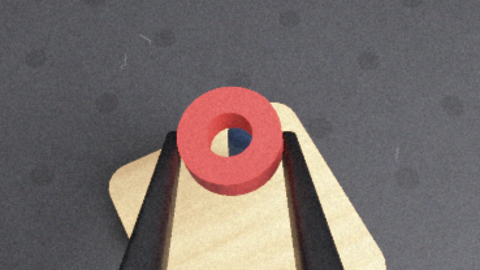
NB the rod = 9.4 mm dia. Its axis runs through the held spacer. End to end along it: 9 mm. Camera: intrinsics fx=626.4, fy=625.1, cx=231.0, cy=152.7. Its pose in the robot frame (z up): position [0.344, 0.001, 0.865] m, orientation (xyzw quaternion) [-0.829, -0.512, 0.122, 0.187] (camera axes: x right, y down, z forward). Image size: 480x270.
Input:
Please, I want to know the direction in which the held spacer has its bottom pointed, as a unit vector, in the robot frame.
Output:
[-0.04, 0.13, -0.99]

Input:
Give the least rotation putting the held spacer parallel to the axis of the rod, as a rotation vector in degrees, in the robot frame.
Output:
[-7, -2, 0]

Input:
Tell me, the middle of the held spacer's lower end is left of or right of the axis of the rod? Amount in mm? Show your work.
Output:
Bottom at x=233, y=148, rod at x=244, y=130
Gap along the axis ≈ 7.9 mm
Pushed straight on, it lands at x=233, y=161
Its miss has a component of 11.2 px left
Scale that way ≈ 3.72 px/mm
Offset = 11.2 / 3.72 = 3.0 mm
Answer: left, 3.0 mm

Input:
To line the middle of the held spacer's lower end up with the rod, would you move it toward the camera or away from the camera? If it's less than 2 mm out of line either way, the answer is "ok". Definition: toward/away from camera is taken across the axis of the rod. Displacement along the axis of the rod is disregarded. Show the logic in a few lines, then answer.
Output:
Bottom at x=233, y=148, rod at x=244, y=130
Gap along the axis ≈ 7.9 mm
Pushed straight on, it lands at x=233, y=161
Its miss has a component of 30.8 px toward the camera
Scale that way ≈ 3.32 px/mm
Offset = 30.8 / 3.32 = 9.3 mm
Answer: away

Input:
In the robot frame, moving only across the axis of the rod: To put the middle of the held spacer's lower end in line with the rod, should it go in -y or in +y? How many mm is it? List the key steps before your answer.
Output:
Move right ≈ 3.0 mm, along [0.45, 0.89, 0.00]
Move away from the camera ≈ 9.3 mm, along [-0.89, 0.45, 0.00]
y: 3.0 × 0.89 + 9.3 × 0.45 = 6.9 mm
Answer: +y, 6.9 mm

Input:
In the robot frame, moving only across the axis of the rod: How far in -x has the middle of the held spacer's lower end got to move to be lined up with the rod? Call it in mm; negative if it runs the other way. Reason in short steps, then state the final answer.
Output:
Move right ≈ 3.0 mm, along [0.45, 0.89, 0.00]
Move away from the camera ≈ 9.3 mm, along [-0.89, 0.45, 0.00]
x: 3.0 × 0.45 + 9.3 × -0.89 = -6.9 mm
Answer: 6.9

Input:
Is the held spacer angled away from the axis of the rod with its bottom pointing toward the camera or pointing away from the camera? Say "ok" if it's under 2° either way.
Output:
away

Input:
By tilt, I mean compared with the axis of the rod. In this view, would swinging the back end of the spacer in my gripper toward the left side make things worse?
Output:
Yes

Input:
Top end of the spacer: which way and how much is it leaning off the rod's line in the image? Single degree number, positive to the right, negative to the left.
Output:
-5°

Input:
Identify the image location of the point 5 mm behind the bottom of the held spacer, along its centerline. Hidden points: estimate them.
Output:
x=231, y=141

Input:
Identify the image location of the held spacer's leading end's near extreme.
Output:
x=233, y=196

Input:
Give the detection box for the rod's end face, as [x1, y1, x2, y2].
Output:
[233, 120, 256, 141]

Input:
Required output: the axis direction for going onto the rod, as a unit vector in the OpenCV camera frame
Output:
[0.01, 0.44, 0.90]

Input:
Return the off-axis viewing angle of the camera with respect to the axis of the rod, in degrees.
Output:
28°

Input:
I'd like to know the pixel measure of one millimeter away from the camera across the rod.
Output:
3.2

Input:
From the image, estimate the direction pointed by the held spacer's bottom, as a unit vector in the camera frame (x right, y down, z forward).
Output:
[0.11, 0.35, 0.93]

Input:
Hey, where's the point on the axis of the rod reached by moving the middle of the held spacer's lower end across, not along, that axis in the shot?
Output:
x=244, y=116

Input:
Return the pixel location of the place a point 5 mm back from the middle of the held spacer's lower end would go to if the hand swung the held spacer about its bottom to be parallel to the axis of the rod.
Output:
x=232, y=139
